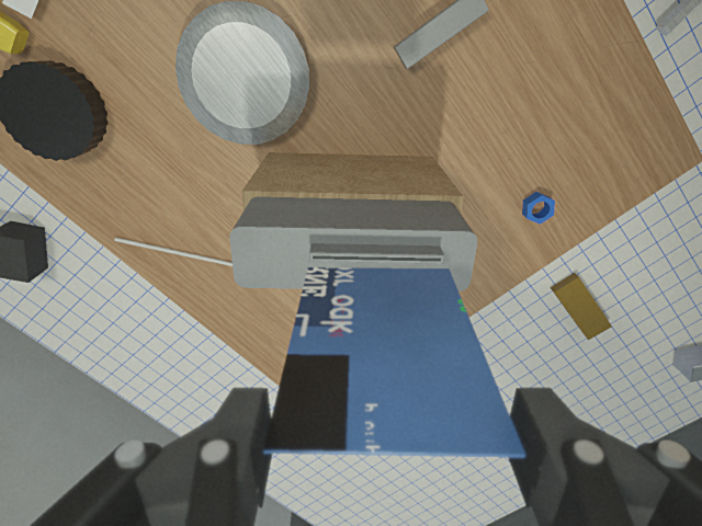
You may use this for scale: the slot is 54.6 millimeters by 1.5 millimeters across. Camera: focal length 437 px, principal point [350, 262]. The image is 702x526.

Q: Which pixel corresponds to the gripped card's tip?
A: [378, 268]

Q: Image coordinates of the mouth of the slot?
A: [377, 258]

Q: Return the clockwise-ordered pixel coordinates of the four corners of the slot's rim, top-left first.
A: [314, 255], [439, 258], [438, 261], [314, 259]

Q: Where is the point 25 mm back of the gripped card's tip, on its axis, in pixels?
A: [381, 302]

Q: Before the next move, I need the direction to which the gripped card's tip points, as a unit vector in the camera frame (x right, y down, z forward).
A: [0.02, -0.43, 0.90]

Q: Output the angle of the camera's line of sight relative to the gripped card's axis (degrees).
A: 27

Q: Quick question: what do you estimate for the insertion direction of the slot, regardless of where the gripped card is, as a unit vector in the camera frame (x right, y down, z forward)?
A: [-0.01, -0.45, 0.89]

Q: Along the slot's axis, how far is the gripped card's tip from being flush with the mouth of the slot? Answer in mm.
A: 17.6 mm

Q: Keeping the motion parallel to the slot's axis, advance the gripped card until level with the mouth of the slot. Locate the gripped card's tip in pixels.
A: [375, 249]

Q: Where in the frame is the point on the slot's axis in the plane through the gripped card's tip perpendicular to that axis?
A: [380, 278]

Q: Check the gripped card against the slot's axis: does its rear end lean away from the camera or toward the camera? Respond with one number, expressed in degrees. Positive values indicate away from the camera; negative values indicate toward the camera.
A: -1

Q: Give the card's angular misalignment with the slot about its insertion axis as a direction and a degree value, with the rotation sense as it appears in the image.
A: anticlockwise 2 deg

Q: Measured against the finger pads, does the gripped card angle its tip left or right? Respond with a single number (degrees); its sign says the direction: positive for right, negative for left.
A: 1

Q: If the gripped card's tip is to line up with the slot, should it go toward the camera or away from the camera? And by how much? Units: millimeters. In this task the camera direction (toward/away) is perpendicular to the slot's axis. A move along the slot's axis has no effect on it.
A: 4.3 mm away
